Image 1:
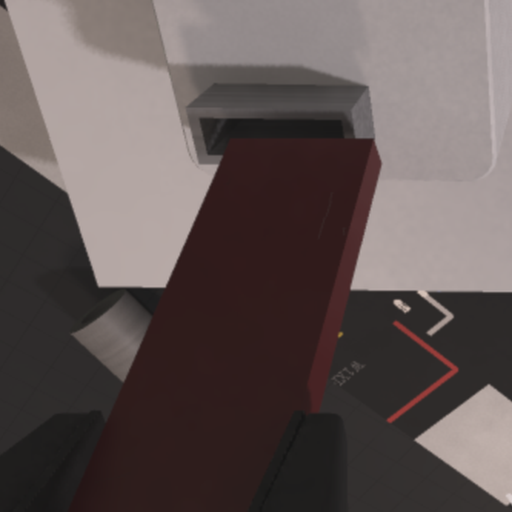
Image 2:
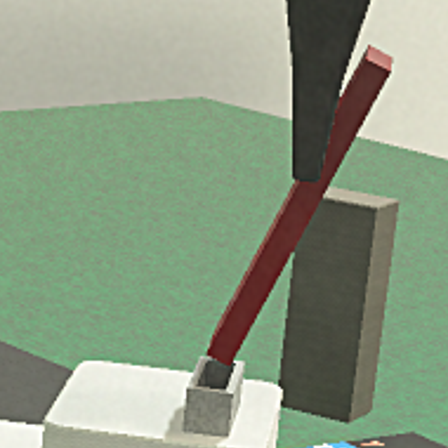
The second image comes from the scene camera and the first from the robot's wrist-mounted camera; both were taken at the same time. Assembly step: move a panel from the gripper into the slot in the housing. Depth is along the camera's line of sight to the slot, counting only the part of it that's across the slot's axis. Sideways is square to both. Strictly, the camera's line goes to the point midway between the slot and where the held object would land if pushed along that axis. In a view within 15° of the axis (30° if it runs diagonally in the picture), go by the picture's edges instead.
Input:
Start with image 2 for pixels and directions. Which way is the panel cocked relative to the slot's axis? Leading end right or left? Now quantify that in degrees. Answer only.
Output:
21° left

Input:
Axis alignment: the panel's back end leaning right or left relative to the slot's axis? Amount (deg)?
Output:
21° right

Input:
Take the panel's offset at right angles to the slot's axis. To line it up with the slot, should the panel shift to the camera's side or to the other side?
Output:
the camera's side

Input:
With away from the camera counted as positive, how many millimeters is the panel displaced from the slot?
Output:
7.3 mm

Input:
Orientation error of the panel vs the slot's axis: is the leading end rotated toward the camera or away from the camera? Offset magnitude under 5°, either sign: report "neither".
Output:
neither

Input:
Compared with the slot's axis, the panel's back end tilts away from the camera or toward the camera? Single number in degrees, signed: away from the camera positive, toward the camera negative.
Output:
-1

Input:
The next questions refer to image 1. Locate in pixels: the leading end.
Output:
[307, 150]

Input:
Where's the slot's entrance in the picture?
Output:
[273, 137]

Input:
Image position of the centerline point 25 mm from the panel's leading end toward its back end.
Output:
[263, 279]

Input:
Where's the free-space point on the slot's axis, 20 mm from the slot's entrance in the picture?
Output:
[222, 196]

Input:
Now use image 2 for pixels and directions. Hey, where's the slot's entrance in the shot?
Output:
[216, 374]

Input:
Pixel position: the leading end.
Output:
[221, 348]

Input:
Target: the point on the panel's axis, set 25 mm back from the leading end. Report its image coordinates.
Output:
[271, 257]

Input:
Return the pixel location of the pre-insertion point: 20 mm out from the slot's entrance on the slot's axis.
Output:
[225, 292]

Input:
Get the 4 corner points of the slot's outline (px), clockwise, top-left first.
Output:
[207, 359], [236, 362], [226, 390], [195, 386]

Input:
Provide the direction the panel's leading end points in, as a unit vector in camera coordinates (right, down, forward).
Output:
[-0.43, 0.83, 0.35]

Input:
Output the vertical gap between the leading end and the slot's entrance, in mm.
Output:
4.5

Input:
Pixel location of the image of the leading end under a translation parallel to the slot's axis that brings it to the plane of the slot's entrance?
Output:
[219, 366]

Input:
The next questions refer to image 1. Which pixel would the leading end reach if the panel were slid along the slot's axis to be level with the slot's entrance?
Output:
[316, 138]

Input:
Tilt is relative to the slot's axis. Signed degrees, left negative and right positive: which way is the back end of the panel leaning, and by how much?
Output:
+14°

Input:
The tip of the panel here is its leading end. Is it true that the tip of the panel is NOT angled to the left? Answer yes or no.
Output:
no
